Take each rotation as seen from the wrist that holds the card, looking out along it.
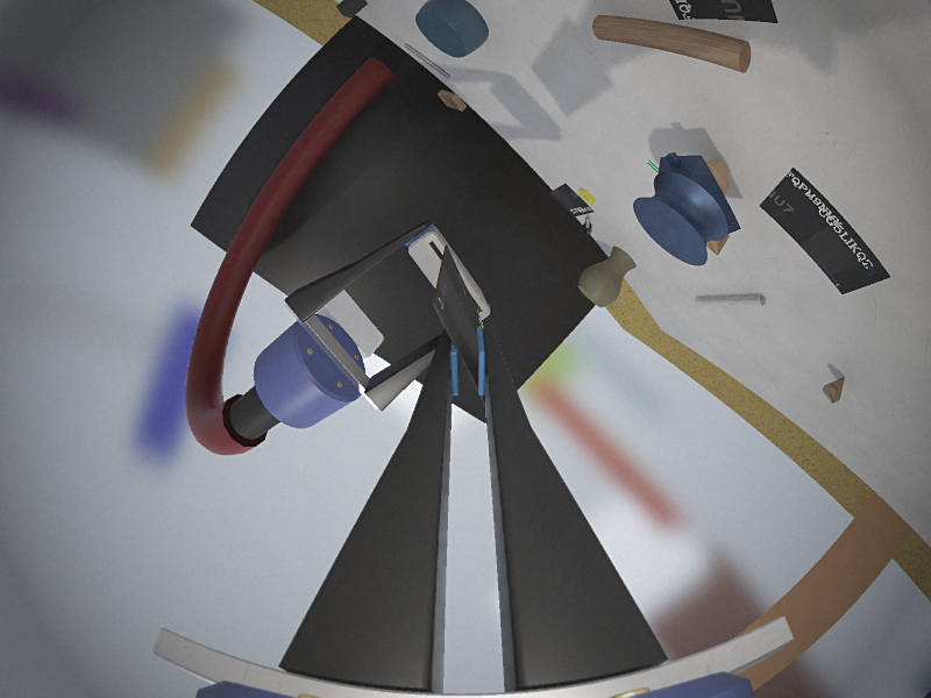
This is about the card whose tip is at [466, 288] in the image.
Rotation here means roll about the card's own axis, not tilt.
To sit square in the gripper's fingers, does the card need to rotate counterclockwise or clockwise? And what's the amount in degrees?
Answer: 22 degrees clockwise
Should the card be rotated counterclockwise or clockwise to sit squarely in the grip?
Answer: clockwise
